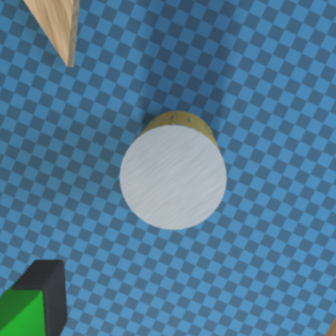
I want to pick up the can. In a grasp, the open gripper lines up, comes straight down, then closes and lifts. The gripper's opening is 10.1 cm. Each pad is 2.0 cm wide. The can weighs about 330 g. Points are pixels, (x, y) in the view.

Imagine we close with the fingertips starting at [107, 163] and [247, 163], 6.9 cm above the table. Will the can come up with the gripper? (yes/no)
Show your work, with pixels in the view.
Way in: clear.
The fingers overlap it by 5.3 cm from their tips.
Width at the pads: 6.5 cm
Once gripped, the pads press on it head-on.
Weight: about 330 g
Center of mass: [175, 161], 0.1 cm horizontally from the middle of where it's gripped
The pads can hold that.
Answer: yes
